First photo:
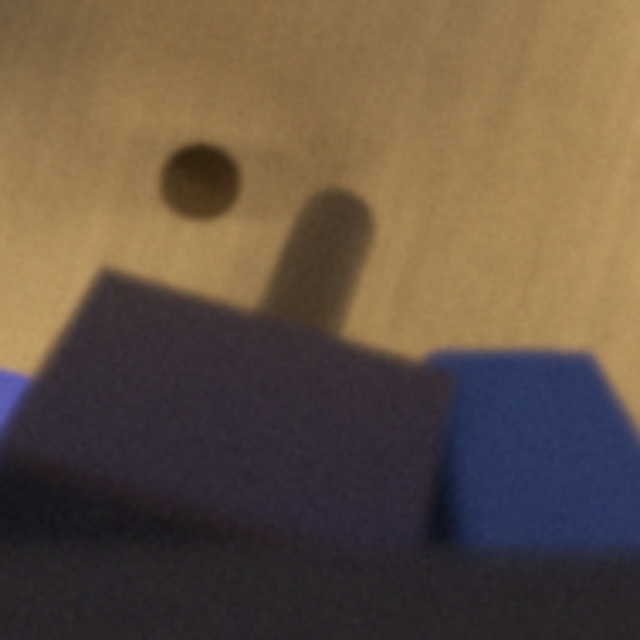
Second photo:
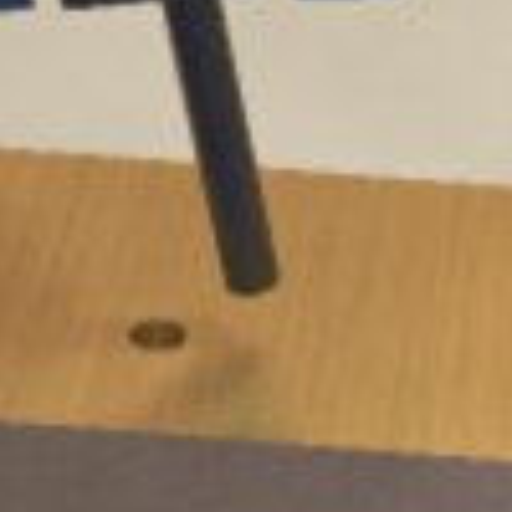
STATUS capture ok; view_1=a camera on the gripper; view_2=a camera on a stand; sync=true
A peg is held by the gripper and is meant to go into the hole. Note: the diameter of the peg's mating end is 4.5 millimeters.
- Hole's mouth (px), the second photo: (157,335)
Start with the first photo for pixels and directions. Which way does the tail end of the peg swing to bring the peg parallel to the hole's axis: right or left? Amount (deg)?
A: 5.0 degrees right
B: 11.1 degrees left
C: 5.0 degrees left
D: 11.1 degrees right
D
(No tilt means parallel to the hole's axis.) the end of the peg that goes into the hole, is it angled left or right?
right
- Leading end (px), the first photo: (335,227)
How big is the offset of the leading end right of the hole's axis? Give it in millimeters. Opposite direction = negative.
7.4
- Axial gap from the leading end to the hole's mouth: 5.1 mm
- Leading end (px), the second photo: (252,280)
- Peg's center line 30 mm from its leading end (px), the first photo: (237,478)
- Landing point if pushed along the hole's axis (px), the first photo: (331,195)
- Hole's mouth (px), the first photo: (200,182)
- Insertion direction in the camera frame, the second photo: [-0.05, 0.81, 0.58]
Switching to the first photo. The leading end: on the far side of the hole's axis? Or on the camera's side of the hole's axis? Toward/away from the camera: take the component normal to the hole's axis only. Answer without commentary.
Far side
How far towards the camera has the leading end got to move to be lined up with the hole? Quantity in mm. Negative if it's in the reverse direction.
1.3
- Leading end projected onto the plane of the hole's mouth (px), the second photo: (252,334)
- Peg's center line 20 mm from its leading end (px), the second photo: (204,62)
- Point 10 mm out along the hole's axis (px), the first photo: (200,246)
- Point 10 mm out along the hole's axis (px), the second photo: (157,226)
